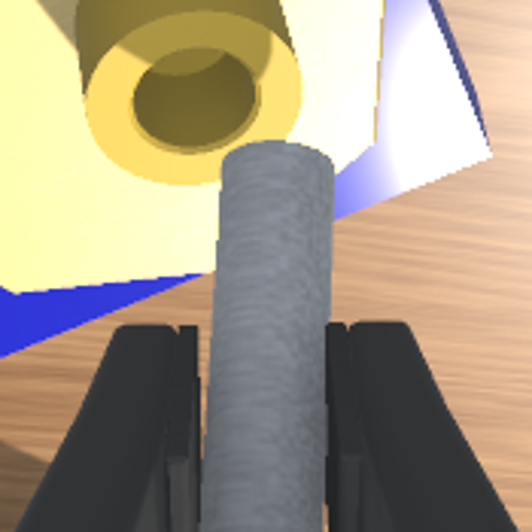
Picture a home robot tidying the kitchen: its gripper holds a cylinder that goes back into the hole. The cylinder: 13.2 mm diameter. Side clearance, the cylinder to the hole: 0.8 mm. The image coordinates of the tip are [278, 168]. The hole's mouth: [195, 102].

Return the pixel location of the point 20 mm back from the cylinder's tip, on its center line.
[270, 327]
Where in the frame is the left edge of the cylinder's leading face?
[221, 168]
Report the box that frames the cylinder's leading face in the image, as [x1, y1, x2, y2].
[221, 140, 335, 194]
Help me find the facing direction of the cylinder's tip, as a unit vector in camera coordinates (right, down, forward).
[0.04, -0.93, 0.37]
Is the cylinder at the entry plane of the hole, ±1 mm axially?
no
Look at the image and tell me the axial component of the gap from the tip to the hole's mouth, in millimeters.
10.8
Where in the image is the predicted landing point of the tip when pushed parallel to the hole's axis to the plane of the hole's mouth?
[263, 109]
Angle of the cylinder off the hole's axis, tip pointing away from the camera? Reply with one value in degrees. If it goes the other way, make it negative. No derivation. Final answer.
-18.8
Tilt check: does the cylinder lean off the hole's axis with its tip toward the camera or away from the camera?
toward
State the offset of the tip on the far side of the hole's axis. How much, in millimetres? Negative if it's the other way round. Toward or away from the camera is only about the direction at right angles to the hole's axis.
+3.4
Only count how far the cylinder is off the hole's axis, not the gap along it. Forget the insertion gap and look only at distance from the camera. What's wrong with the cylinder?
Too far from the camera.
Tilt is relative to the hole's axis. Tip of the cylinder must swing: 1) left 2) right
1
